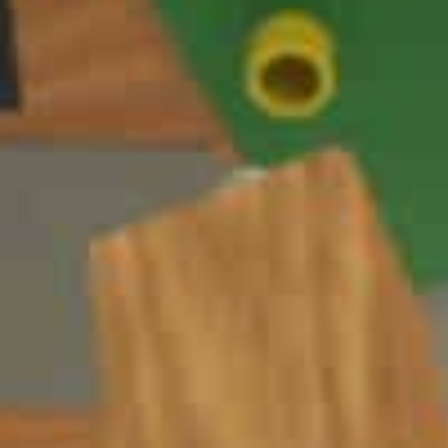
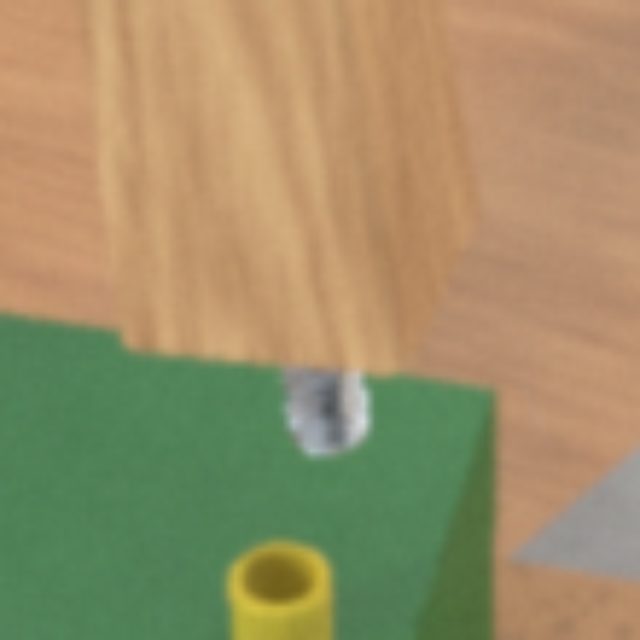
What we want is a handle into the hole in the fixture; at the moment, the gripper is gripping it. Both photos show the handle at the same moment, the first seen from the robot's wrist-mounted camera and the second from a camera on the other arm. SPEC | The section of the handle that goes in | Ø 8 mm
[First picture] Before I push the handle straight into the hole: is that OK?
Not yet. Swing the handle's rear end 7 degrees left, pivoting on its tip. Move the handle 0.43 cm right and 0.45 cm toward the camera. Then slide it straight in.
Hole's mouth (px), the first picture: (289, 81)
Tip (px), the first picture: (250, 194)
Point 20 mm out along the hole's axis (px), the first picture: (288, 162)
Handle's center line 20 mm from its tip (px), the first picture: (265, 293)
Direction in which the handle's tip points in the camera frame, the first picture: [-0.09, -0.76, 0.65]
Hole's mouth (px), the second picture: (279, 577)
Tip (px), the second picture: (330, 432)
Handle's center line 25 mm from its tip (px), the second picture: (299, 236)
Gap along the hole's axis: 2.06 cm
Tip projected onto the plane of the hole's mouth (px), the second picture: (336, 572)
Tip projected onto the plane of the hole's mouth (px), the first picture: (255, 109)
